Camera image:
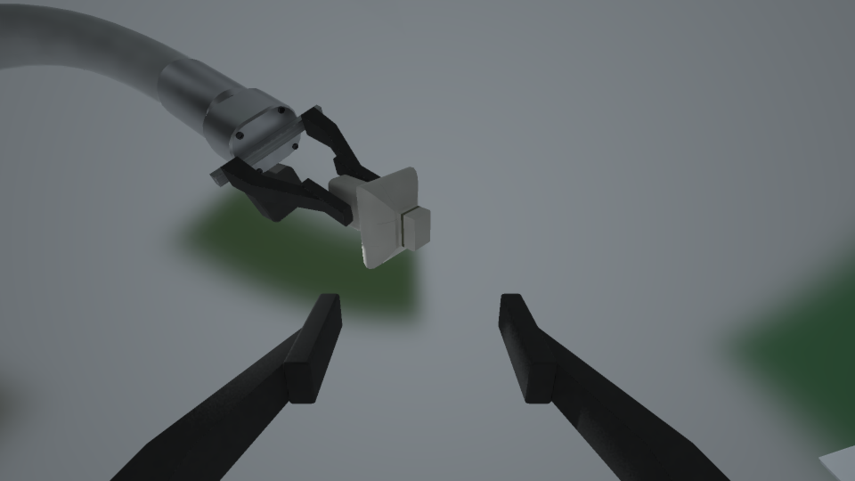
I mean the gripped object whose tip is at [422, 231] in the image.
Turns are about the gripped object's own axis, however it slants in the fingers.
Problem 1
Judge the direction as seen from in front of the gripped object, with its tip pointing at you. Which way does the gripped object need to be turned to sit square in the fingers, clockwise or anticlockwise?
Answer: Anticlockwise
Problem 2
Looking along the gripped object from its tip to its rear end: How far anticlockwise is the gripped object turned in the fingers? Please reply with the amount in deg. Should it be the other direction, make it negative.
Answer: -20
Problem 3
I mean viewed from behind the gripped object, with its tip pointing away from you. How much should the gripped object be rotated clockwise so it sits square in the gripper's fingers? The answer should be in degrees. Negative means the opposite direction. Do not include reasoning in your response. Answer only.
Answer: 20
